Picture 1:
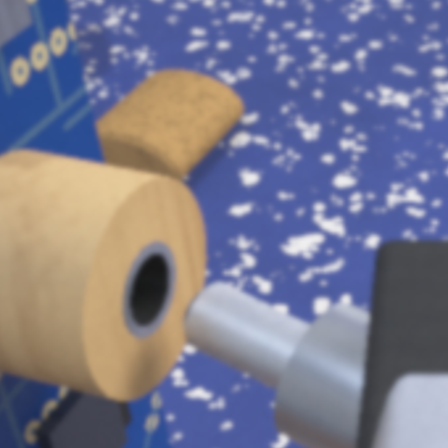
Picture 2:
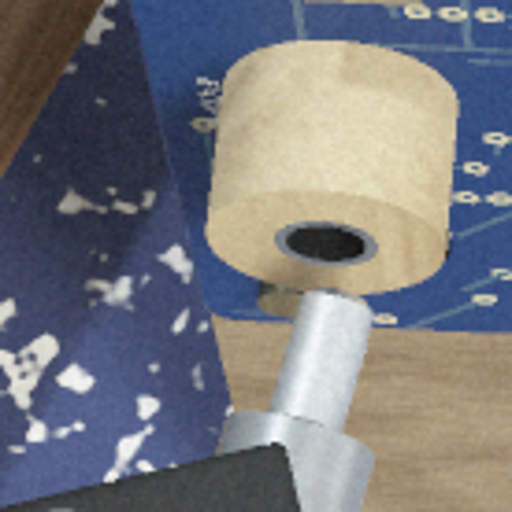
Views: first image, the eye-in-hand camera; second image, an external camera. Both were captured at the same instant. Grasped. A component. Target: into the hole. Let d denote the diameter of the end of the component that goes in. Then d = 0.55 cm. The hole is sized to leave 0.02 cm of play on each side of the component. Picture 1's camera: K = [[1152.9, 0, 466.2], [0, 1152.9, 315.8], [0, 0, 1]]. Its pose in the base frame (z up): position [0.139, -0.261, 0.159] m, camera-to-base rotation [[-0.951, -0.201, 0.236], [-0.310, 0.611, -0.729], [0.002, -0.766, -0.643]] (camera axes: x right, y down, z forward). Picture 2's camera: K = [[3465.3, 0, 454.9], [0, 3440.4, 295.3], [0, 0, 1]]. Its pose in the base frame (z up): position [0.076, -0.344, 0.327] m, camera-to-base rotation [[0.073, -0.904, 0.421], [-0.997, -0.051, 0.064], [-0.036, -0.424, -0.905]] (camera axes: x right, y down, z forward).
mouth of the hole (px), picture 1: [149, 289]
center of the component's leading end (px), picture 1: [198, 310]
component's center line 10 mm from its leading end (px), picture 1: [305, 364]
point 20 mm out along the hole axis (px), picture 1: [395, 343]
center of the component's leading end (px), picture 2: [340, 296]
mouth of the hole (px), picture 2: [326, 243]
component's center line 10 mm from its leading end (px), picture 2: [304, 425]
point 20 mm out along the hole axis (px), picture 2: [300, 500]
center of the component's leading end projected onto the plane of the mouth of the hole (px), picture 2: [344, 257]
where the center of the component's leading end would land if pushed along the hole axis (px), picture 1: [162, 302]

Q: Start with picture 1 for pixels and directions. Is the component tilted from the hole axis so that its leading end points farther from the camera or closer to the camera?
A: farther

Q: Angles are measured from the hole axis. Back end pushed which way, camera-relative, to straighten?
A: Away from the camera.

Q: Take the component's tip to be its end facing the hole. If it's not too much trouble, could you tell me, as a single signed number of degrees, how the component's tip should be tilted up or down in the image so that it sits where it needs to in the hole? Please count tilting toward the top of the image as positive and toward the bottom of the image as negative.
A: -12°

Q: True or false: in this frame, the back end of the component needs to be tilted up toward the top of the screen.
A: True

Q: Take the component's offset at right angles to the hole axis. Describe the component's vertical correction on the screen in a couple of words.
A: Move it up

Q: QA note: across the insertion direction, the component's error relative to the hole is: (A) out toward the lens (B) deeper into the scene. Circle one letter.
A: B

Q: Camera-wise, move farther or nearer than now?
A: Nearer
